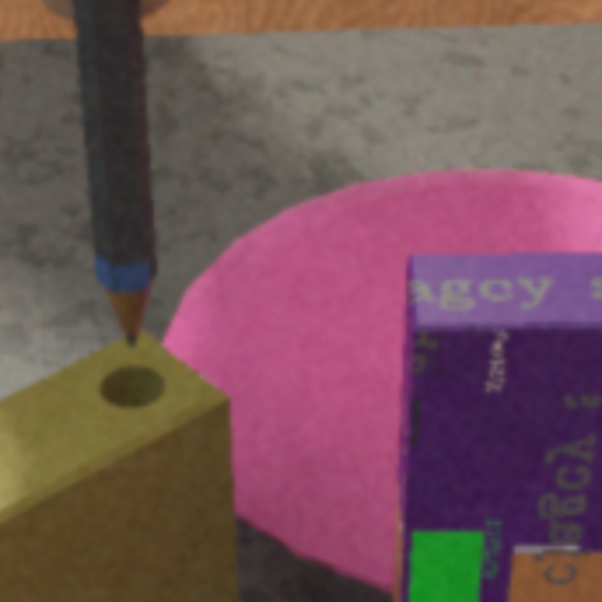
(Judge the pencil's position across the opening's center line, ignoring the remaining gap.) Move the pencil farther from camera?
No
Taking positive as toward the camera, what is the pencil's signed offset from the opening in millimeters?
-2.6 mm
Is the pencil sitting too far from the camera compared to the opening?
Yes
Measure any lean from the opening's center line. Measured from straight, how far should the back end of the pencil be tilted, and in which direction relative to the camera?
2°, toward the camera
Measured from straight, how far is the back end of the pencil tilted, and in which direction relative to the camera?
2°, away from the camera
